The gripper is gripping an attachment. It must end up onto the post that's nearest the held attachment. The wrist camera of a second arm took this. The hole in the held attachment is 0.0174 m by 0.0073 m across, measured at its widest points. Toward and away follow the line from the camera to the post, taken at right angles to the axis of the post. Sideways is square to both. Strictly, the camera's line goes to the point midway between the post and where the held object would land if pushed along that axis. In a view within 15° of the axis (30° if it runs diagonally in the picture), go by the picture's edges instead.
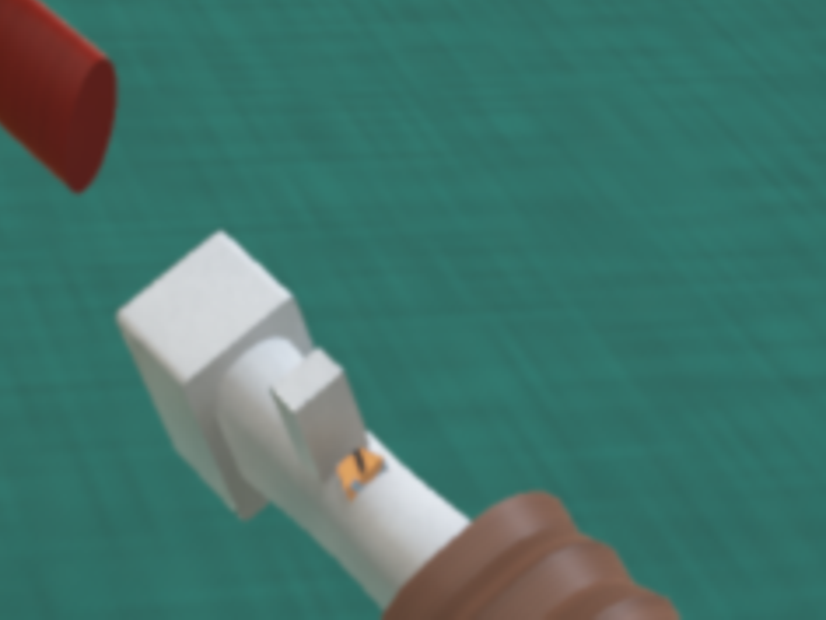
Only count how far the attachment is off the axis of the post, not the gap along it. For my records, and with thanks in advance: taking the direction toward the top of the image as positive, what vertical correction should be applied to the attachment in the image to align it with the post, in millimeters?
+8.6 mm
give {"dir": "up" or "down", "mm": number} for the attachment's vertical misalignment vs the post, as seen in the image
{"dir": "down", "mm": 8.6}
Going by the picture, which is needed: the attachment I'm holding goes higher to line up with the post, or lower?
higher
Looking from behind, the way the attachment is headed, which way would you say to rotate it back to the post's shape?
Clockwise.
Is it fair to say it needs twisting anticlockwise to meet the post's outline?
No
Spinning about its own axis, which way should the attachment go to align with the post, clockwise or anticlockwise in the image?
It should go clockwise.
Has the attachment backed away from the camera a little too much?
Yes
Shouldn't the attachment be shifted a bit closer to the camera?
Yes
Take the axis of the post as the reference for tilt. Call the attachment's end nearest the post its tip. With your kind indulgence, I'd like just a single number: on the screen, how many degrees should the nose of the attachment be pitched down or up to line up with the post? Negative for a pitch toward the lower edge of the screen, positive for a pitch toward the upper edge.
-2°
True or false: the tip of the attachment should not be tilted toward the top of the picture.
True
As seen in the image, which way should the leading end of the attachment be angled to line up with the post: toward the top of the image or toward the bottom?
bottom
